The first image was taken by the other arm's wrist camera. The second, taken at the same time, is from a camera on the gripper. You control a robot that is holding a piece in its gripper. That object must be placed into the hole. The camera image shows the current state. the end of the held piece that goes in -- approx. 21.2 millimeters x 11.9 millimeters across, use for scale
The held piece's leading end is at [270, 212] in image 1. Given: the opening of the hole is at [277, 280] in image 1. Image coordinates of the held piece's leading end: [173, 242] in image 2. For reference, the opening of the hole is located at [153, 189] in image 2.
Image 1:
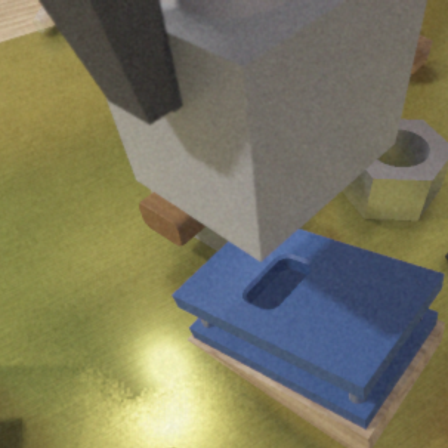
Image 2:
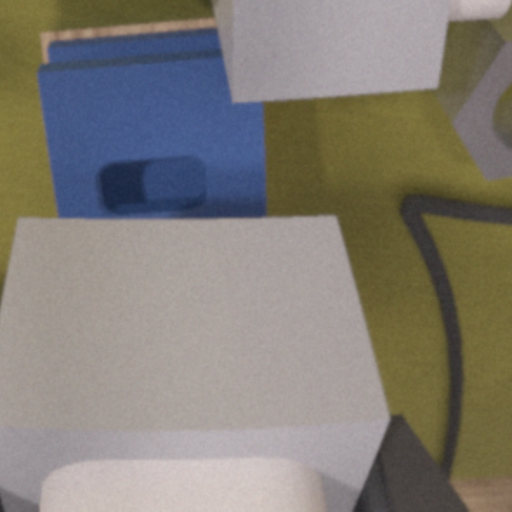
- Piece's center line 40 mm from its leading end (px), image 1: [260, 52]
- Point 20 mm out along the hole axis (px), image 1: [264, 226]
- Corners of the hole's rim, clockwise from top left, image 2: [98, 166], [204, 158], [207, 210], [105, 218]
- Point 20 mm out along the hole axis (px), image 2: [154, 239]
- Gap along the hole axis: 22.1 mm
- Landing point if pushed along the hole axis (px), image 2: [170, 187]
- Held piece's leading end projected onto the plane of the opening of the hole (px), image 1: [283, 273]
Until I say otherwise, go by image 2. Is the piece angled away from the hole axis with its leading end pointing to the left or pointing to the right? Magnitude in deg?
Right, 1°
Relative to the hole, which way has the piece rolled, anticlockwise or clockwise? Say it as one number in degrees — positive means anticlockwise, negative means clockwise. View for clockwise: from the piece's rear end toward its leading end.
-5
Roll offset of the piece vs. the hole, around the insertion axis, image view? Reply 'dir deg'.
cw 5
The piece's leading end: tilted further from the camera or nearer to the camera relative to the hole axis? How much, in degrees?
Nearer, 12°
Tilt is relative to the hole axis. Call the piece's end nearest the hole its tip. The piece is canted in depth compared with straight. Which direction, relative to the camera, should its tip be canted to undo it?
Away from the camera
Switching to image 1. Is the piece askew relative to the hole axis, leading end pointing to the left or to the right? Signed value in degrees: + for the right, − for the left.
-7
